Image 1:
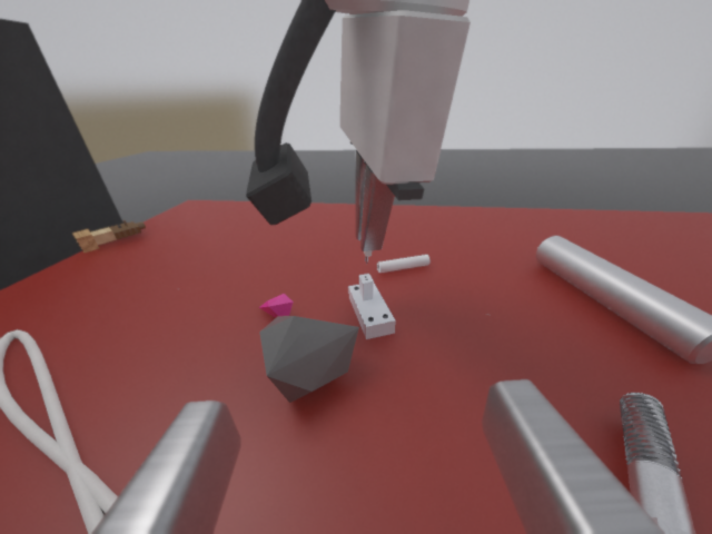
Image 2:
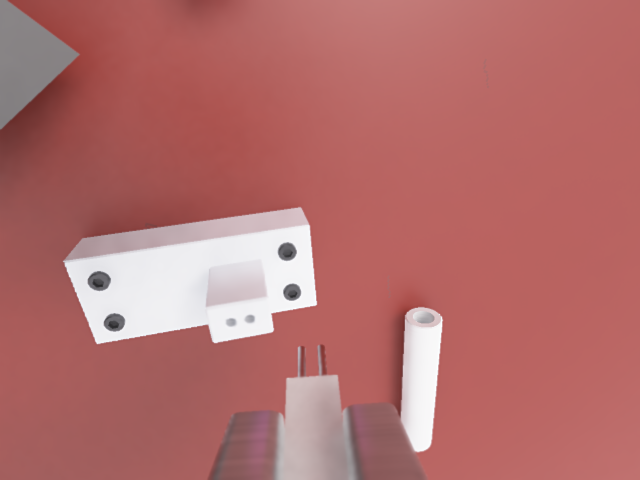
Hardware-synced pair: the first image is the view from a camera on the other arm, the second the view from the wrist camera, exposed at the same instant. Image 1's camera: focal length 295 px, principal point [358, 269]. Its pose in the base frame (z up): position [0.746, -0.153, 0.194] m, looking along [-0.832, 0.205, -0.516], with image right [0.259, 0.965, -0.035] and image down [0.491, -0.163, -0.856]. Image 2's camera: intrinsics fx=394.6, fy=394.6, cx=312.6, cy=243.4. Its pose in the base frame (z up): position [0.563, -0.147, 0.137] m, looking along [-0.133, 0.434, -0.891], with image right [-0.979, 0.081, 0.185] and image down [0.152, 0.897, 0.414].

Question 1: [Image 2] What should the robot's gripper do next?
Swing the grasped connector's back end 9° right and 3° toward the camera, pivoting on its tip. Move the grasped connector 12 mm left and 4 mm toward the camera. Then slide it straight in.
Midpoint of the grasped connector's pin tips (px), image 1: [366, 262]
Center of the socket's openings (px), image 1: [366, 278]
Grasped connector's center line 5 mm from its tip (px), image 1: [366, 256]
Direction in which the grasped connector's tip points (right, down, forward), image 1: [-0.07, 0.78, 0.63]
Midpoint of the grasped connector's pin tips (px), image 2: [311, 348]
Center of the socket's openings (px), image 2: [240, 321]
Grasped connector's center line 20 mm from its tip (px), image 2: [315, 454]
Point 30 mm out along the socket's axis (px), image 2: [245, 471]
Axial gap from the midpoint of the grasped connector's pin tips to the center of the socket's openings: 7 mm
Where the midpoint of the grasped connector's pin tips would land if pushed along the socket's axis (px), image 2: [305, 325]
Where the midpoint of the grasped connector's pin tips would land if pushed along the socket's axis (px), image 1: [366, 269]
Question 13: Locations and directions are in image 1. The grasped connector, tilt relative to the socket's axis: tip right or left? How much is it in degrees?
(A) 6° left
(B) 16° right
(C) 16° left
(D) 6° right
A
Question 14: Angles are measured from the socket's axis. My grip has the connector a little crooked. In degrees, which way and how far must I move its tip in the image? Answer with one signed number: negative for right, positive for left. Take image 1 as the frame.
-6°
